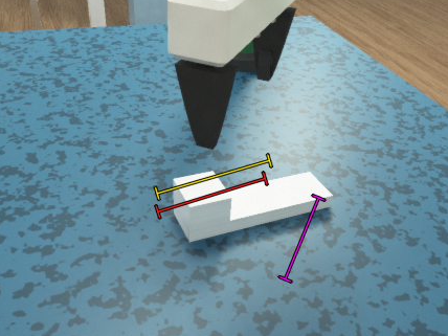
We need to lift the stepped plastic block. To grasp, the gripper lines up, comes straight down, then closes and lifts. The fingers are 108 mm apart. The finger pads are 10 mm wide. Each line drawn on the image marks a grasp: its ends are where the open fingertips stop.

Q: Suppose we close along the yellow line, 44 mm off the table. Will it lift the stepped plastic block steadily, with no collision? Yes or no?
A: No
